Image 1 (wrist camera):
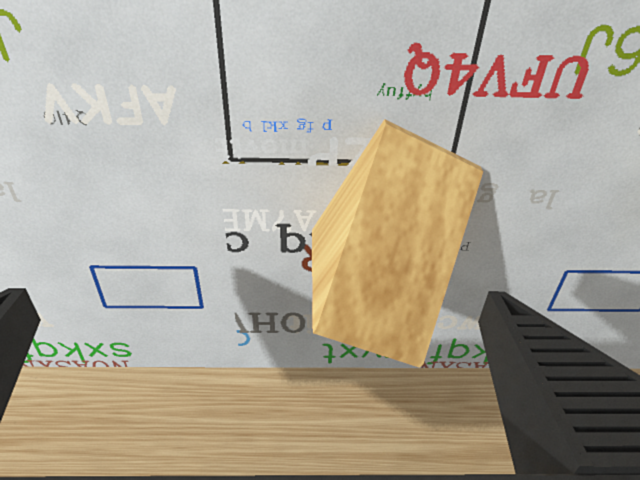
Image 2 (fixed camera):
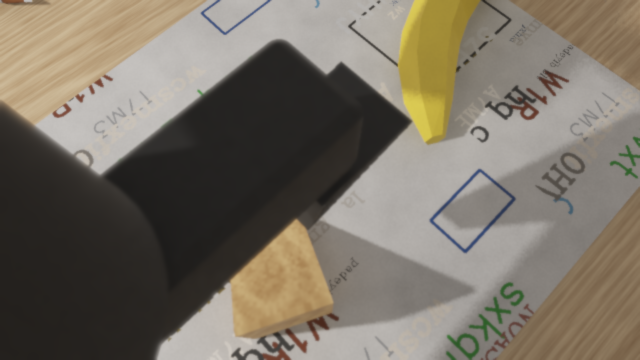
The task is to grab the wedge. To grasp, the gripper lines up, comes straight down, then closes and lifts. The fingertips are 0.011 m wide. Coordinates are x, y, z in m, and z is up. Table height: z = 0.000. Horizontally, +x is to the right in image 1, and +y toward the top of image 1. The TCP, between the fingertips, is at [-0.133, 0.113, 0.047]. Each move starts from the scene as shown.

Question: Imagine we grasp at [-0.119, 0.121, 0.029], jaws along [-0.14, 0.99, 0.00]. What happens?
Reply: It slips out as the fingers close.

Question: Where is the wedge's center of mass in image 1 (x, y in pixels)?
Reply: [386, 244]

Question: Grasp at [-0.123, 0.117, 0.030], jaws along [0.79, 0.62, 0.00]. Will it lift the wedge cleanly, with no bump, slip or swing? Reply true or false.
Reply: false

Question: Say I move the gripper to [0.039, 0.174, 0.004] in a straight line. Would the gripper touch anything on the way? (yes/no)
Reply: yes

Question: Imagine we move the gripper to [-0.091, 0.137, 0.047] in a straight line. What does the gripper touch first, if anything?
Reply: Nothing
